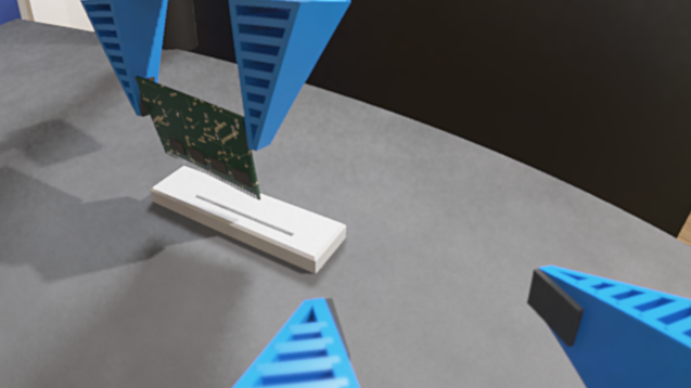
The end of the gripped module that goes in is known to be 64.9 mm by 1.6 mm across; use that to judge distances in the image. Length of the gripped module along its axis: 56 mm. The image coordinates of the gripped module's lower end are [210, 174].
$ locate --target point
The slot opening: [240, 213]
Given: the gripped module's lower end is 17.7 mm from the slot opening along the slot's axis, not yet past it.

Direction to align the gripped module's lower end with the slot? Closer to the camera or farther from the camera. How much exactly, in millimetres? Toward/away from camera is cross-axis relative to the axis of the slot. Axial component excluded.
closer, 13.7 mm

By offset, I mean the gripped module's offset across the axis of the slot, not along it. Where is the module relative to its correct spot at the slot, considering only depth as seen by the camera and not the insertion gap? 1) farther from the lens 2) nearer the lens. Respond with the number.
1

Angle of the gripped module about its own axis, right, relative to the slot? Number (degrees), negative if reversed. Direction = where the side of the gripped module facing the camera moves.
-0.9

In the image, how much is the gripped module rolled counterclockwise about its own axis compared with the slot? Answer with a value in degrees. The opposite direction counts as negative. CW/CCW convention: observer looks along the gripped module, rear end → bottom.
-0.9

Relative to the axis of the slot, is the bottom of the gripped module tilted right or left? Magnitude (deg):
right, 5.4 deg

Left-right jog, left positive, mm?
-12.5 mm

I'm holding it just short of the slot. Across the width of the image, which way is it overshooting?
To the left.

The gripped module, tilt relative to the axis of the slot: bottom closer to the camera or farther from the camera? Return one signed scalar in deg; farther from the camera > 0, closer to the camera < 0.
17.0

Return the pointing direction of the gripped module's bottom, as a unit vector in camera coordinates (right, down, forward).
[0.09, 0.54, 0.84]

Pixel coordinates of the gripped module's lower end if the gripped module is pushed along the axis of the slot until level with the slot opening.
[214, 202]
